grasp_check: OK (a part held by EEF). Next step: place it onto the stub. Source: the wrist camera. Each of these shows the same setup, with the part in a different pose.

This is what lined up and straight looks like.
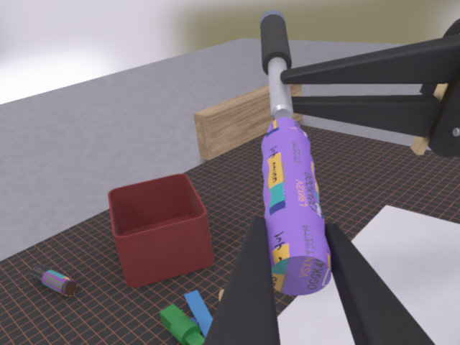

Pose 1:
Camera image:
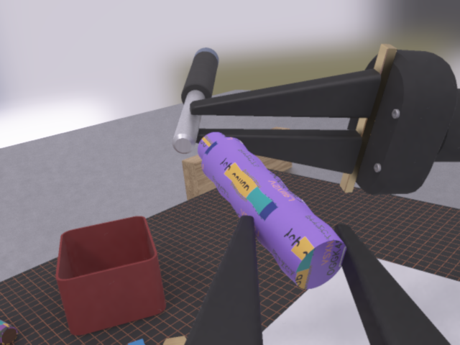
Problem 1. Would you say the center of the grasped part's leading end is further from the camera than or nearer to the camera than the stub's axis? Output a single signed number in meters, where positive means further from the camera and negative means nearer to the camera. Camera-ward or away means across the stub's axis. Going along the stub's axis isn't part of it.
-0.0048
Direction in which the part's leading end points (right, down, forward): [-0.44, -0.49, 0.75]

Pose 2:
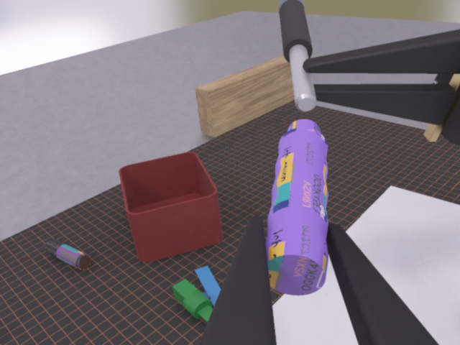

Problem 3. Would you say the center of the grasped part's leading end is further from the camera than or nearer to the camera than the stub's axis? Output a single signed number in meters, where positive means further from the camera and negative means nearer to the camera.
-0.0016
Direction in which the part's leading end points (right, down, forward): [0.17, -0.61, 0.77]

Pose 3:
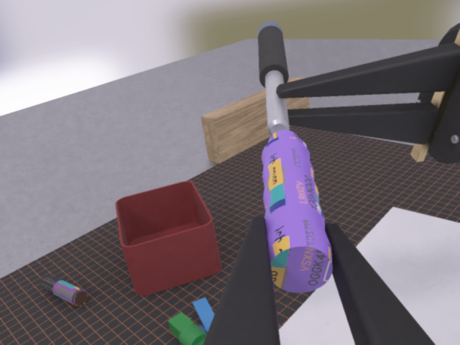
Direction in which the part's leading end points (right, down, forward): [0.04, -0.53, 0.85]

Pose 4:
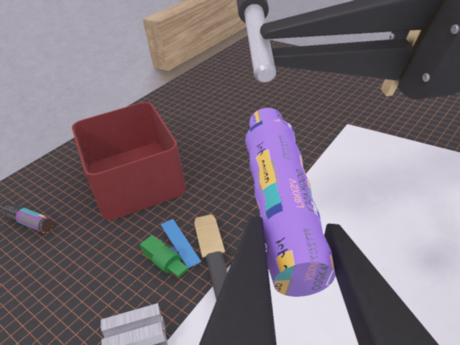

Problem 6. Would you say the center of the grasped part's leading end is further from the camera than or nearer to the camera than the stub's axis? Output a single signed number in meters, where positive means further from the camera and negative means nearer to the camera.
0.0024
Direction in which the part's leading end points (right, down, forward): [-0.09, -0.69, 0.72]

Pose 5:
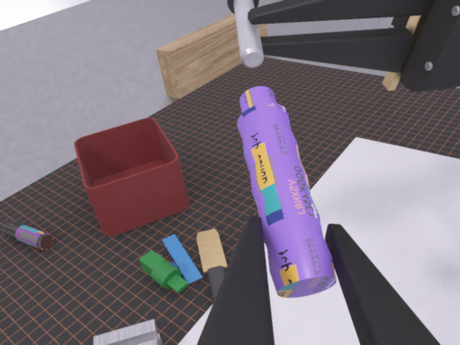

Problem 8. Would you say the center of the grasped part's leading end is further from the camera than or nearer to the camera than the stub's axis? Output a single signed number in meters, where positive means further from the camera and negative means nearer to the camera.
0.0028
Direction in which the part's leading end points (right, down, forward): [-0.16, -0.83, 0.53]

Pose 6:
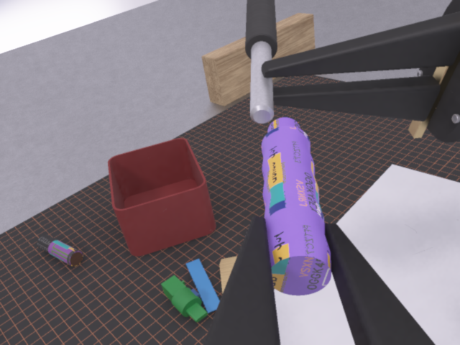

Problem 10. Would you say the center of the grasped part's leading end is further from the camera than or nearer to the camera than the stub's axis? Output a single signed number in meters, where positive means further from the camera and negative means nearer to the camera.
0.0087
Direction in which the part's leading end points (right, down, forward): [0.04, -0.62, 0.78]

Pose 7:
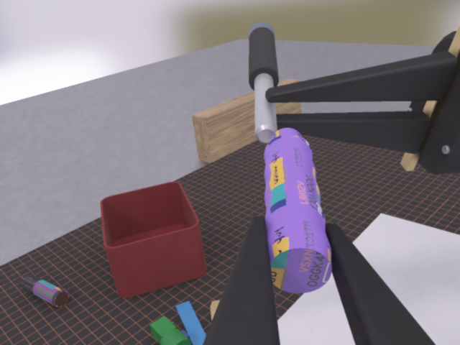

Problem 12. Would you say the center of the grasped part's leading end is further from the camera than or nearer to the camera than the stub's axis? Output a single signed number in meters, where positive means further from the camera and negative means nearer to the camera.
0.0018
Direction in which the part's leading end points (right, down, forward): [0.06, -0.54, 0.84]
